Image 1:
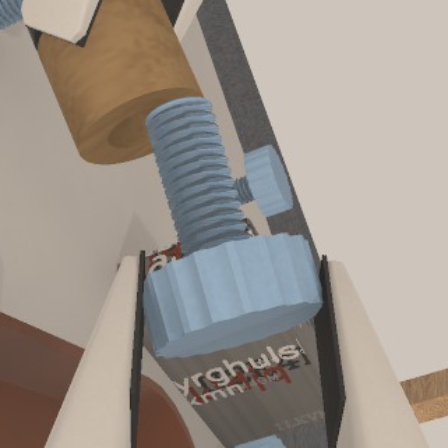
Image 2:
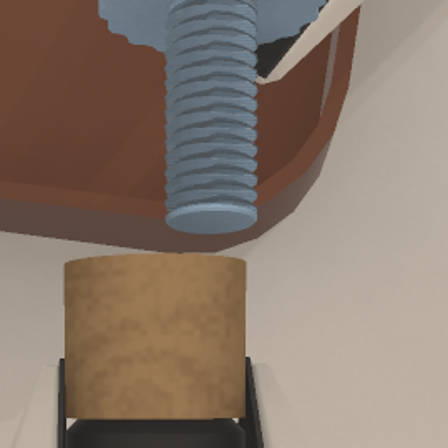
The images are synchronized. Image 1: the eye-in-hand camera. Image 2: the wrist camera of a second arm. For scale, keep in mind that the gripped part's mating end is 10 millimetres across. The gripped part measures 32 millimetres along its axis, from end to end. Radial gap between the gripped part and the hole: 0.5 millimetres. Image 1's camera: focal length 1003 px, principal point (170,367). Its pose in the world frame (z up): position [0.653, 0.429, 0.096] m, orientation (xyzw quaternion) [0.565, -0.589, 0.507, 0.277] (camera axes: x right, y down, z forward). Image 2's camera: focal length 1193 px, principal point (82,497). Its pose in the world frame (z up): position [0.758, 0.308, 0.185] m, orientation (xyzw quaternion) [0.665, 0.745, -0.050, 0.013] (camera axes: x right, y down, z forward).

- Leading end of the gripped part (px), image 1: (177,112)
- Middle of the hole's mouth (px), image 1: (142,128)
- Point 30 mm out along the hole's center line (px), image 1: (220,308)
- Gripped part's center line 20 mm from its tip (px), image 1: (216,245)
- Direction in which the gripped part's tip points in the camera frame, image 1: [-0.26, -0.95, 0.15]
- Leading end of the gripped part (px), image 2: (211,222)
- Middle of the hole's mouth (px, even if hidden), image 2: (154,264)
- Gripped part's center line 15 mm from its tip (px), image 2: (211,82)
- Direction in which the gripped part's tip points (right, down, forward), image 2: [0.00, 1.00, -0.05]
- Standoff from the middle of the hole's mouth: 3.5 mm
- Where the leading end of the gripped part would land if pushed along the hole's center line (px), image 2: (211,255)
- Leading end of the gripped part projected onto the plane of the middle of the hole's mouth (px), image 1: (168,91)
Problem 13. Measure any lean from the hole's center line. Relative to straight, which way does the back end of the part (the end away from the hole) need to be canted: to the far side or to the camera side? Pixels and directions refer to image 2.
Camera side
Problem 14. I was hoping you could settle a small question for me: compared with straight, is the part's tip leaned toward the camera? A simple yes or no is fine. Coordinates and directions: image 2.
Yes
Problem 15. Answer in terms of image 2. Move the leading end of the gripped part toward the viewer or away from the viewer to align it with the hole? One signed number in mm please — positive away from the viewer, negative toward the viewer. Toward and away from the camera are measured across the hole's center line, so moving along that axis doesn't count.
7.2
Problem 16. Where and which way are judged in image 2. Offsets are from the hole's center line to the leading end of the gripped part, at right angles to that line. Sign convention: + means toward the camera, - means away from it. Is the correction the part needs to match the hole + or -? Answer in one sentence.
The correction is -.
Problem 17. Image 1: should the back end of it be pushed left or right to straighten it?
right
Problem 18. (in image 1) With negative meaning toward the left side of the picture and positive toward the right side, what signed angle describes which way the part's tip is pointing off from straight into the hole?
+7°
